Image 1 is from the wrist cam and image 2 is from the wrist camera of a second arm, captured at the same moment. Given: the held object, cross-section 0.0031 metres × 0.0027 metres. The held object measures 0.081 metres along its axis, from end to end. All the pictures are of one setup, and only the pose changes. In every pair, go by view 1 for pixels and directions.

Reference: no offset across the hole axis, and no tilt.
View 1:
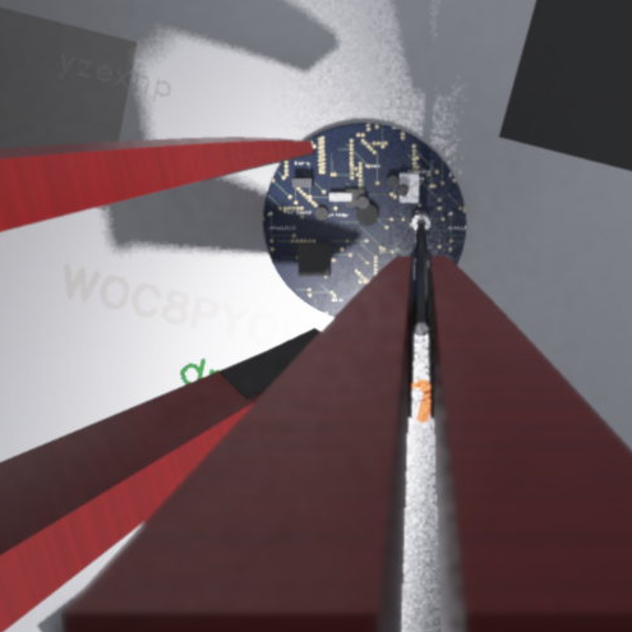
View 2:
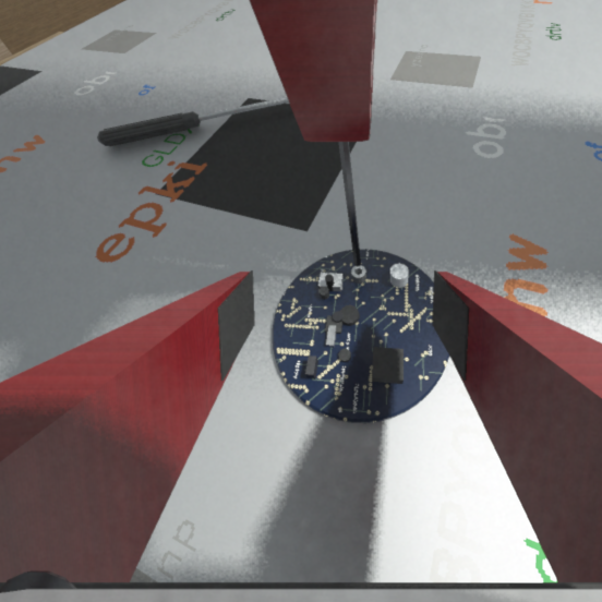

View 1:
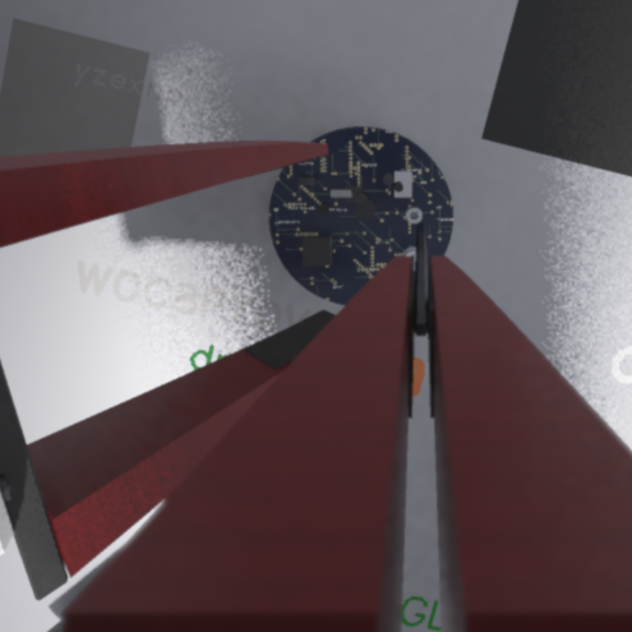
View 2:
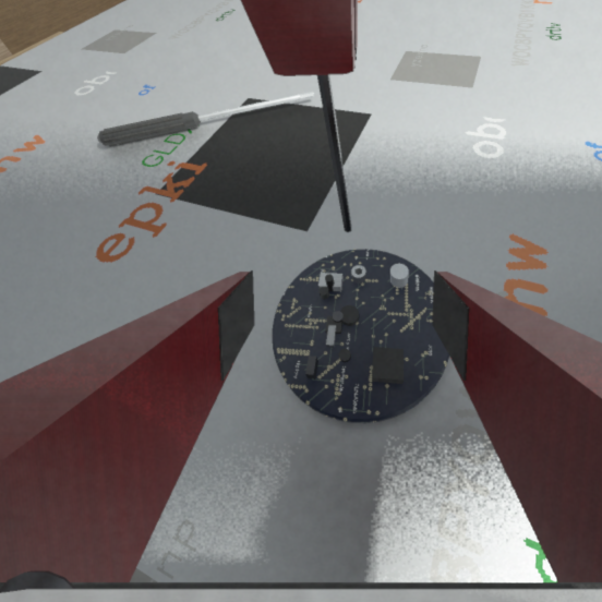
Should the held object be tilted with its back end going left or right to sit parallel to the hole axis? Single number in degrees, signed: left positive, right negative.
-4

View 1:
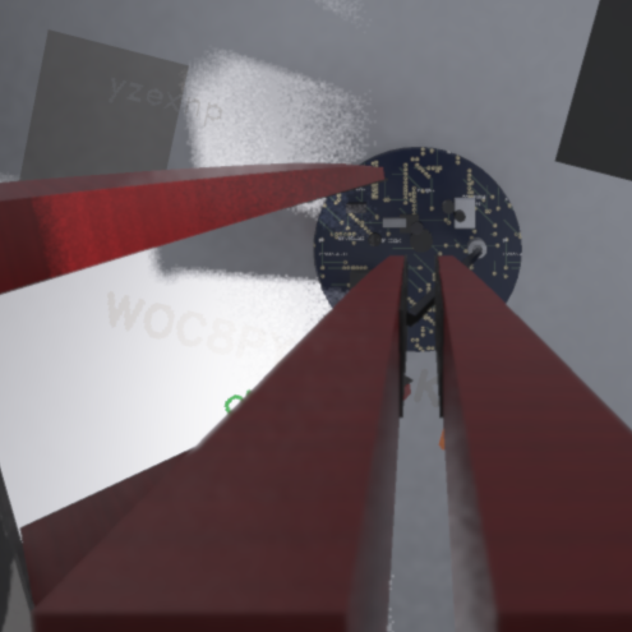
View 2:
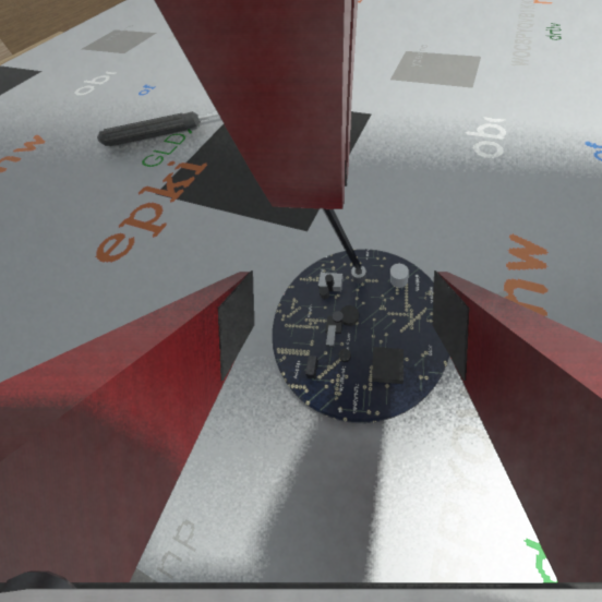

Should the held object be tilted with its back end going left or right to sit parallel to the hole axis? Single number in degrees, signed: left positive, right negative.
-15

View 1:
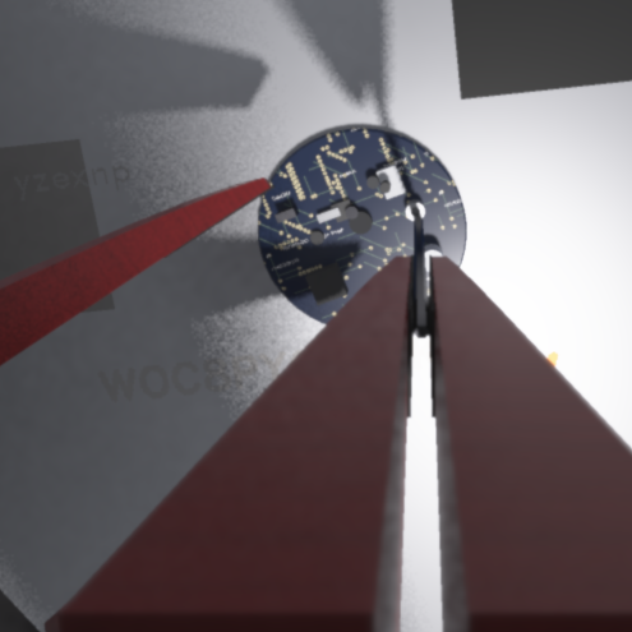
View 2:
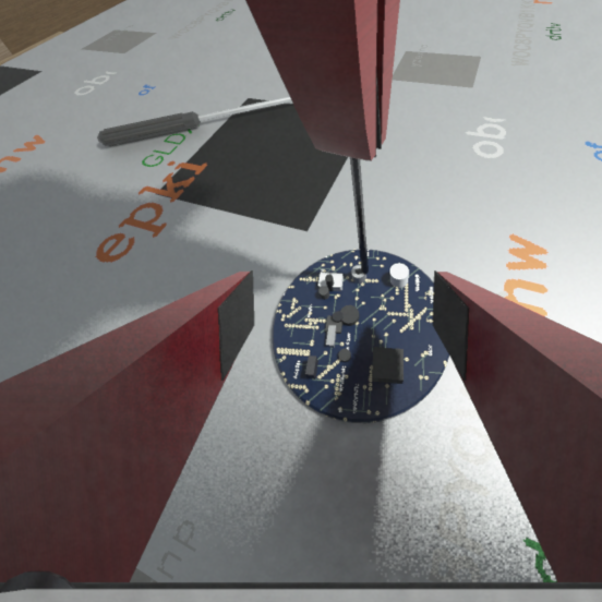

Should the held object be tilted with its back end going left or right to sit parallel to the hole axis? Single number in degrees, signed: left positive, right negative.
0

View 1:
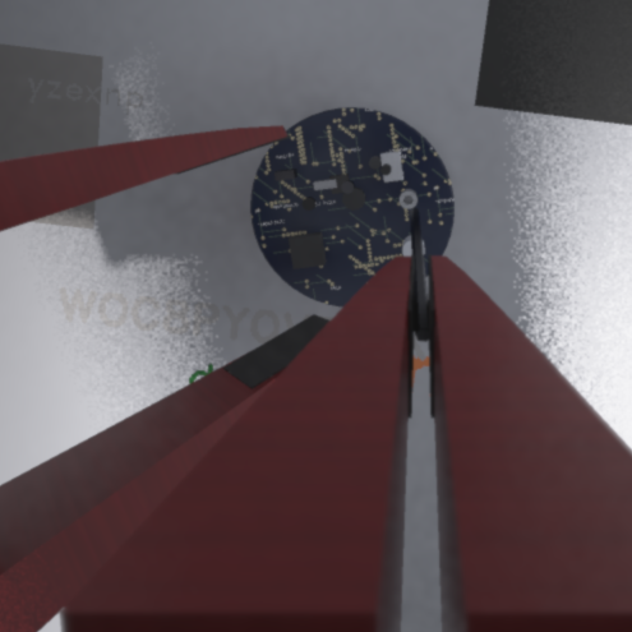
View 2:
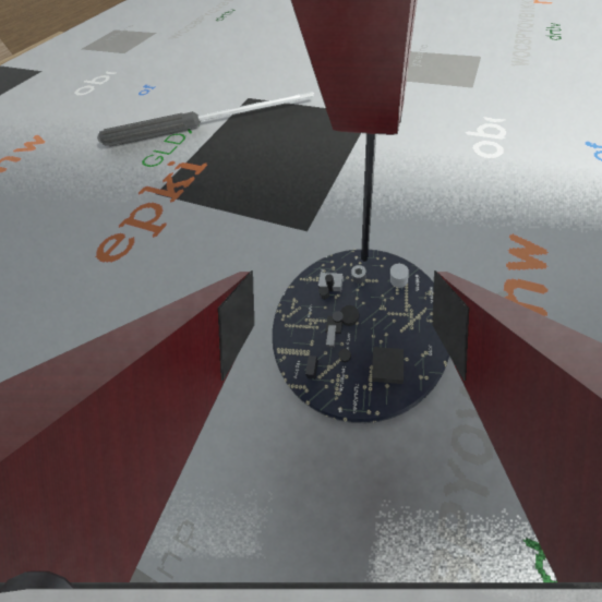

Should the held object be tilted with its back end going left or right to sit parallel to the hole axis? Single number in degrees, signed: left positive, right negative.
+1

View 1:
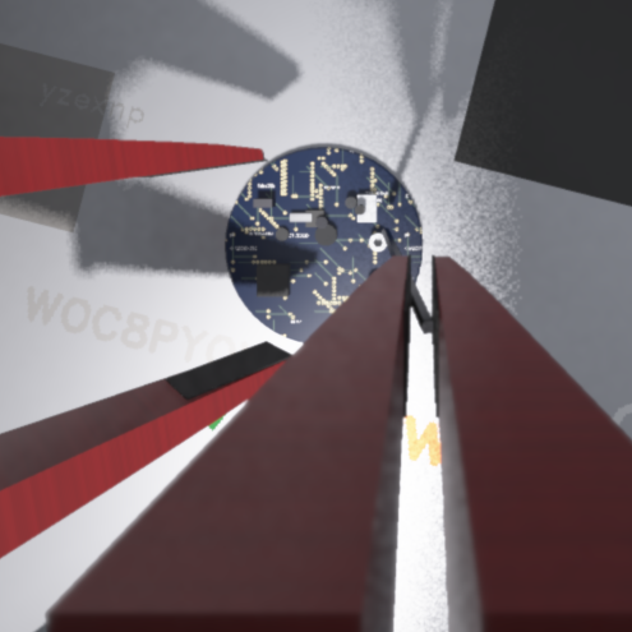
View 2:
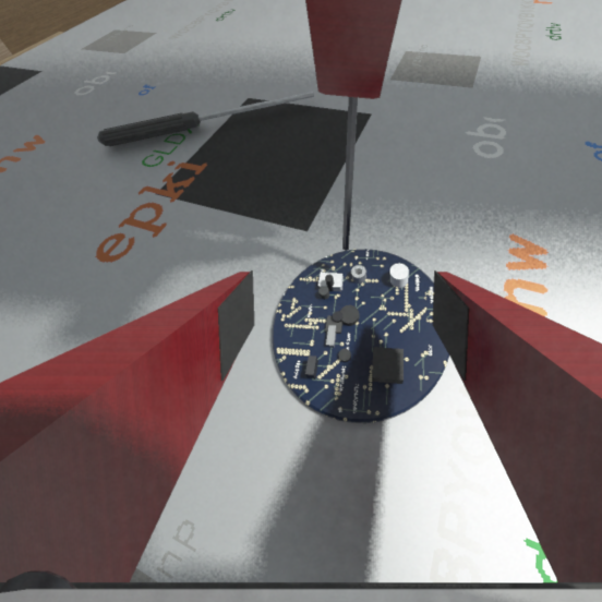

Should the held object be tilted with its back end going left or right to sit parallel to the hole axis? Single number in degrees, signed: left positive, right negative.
+9
